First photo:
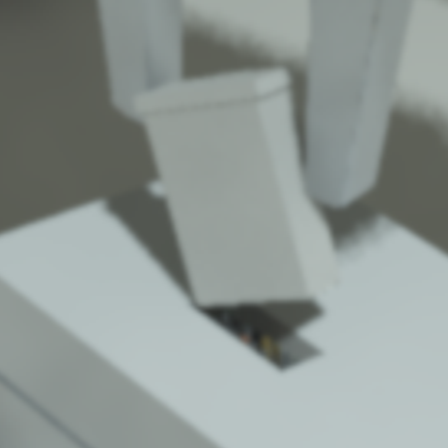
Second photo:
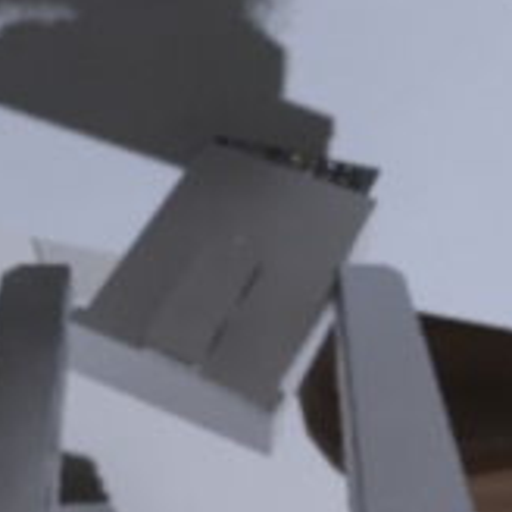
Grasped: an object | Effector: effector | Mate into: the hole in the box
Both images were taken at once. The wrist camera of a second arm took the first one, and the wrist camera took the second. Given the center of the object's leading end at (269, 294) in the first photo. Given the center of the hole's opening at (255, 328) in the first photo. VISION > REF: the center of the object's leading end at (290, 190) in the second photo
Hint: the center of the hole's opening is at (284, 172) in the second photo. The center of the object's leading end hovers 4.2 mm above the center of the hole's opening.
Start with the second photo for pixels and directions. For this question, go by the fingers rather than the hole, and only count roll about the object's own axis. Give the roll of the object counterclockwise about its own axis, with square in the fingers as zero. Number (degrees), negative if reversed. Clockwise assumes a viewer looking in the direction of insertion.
-1
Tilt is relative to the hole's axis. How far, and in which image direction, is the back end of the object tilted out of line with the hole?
24° to the left
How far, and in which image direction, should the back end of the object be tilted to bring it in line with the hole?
24° to the right
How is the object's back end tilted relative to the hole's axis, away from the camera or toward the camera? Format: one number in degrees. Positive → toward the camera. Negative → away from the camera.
+6
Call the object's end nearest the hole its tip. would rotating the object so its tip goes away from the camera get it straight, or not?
no
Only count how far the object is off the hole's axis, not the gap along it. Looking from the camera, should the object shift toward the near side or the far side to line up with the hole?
Far side
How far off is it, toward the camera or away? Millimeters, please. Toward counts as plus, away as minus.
+2.0 mm
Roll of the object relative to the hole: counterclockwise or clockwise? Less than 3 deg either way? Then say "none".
Counterclockwise
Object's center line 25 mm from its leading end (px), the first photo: (216, 102)
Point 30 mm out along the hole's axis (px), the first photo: (258, 116)
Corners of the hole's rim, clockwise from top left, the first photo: (186, 303), (230, 286), (325, 353), (281, 372)
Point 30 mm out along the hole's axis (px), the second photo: (286, 426)
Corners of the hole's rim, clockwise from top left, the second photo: (204, 133), (381, 169), (360, 210), (188, 176)
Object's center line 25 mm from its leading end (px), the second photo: (180, 366)
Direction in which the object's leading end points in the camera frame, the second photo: [0.44, -0.52, 0.73]
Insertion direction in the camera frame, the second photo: [0.04, -0.65, 0.76]
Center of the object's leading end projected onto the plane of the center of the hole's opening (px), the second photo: (290, 160)
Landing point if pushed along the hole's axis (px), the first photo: (268, 322)
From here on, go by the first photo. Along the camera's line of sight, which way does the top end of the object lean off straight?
Away from the camera
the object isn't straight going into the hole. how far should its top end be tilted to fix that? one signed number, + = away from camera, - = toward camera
-19°
